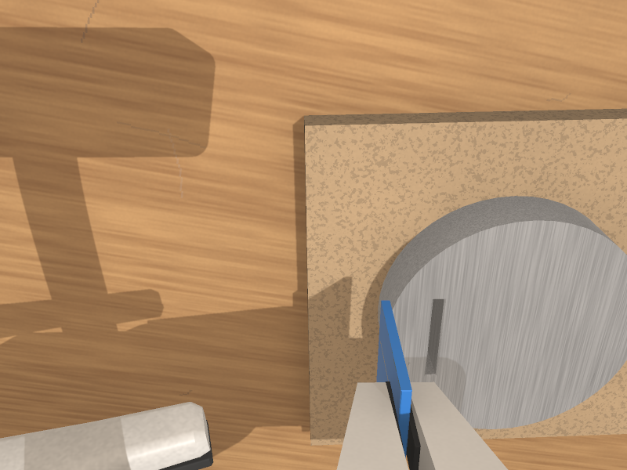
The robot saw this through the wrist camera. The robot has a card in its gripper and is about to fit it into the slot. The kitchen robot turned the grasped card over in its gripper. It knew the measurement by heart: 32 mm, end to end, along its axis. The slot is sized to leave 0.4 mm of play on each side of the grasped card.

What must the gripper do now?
Swing the card's back end 3.1° away from the viewer, pivoting on its leading end. Shift the card 12.8 mm to the right and 9.4 mm away from the viewer. Then push it straight in.
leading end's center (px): (382, 341)
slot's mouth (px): (434, 339)
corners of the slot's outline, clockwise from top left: (433, 300), (444, 299), (435, 375), (425, 375)
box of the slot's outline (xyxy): [425, 299, 444, 375]
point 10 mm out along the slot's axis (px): (443, 364)
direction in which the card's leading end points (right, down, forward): [-0.01, -0.43, 0.90]
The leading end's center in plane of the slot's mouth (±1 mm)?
no
